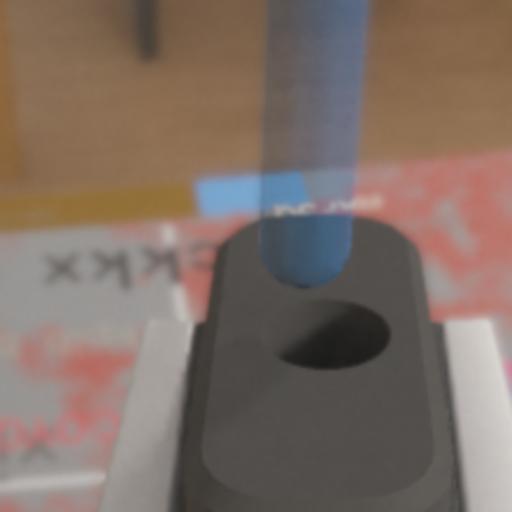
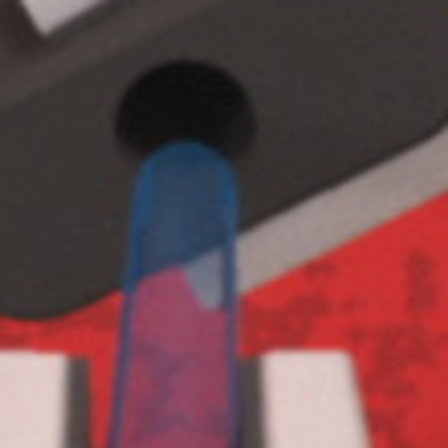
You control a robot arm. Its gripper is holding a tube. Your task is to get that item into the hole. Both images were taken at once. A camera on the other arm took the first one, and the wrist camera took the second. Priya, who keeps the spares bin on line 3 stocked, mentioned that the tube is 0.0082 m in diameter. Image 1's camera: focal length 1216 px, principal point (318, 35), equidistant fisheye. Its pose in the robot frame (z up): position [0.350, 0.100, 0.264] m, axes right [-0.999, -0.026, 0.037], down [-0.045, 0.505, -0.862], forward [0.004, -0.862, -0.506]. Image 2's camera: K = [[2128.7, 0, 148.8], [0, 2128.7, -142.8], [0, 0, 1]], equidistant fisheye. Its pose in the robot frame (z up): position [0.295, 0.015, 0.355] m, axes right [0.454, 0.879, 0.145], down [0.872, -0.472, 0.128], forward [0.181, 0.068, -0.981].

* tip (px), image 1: (302, 281)
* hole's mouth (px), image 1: (326, 333)
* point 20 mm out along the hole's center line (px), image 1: (327, 135)
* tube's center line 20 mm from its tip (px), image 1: (313, 76)
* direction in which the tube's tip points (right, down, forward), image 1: [-0.05, 0.94, 0.33]
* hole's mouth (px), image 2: (185, 126)
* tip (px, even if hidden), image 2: (185, 176)
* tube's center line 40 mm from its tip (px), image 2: (174, 394)
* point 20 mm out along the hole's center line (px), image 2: (187, 225)
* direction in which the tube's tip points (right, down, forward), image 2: [0.03, -0.21, 0.98]
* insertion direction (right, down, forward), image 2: [0.01, -0.25, 0.97]
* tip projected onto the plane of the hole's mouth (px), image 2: (185, 153)
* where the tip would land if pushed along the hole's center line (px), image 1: (302, 326)

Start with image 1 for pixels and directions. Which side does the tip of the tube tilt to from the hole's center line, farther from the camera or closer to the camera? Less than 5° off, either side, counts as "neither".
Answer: neither

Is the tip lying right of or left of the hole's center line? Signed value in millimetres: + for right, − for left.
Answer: -2

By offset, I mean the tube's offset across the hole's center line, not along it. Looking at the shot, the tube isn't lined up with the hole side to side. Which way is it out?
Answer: Left

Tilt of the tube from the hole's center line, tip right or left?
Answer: left

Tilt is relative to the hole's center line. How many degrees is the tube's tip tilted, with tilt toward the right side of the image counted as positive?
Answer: -3°

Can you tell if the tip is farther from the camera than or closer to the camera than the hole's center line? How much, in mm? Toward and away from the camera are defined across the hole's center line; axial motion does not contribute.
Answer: farther, 1 mm

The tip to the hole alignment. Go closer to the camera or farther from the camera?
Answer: closer

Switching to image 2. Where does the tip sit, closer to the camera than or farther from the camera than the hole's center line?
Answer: farther
